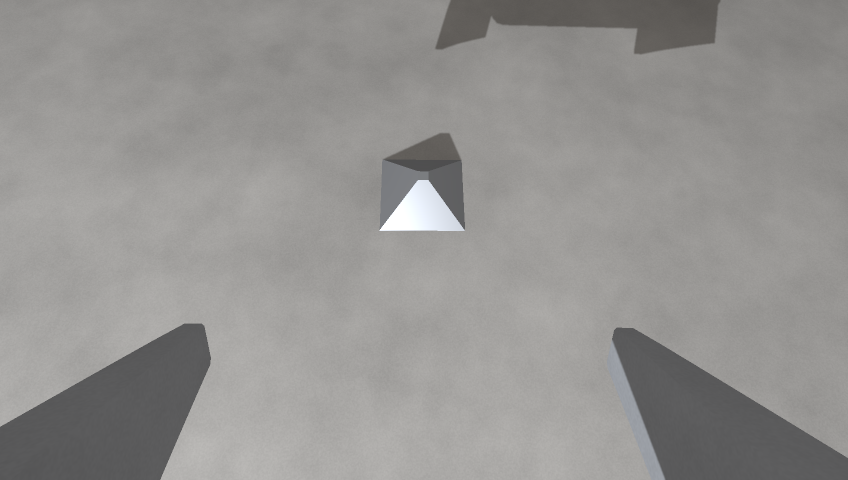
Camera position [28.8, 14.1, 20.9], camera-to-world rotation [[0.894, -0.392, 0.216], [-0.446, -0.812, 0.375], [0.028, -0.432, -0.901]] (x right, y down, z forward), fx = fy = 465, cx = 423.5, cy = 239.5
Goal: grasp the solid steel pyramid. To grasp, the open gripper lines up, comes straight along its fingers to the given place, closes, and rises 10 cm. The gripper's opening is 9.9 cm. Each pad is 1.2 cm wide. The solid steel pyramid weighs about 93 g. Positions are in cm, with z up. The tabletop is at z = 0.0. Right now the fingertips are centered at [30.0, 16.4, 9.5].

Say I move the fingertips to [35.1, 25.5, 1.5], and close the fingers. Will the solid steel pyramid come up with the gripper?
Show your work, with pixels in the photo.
Open fingertips: [323, 170] and [522, 174]
Their height above the table: 1.5 cm
Way in: clear.
The fingers overlap it by 0.6 cm from their tips.
They meet a corner or a slope.
That's too steep for friction to hold.
Answer: No.
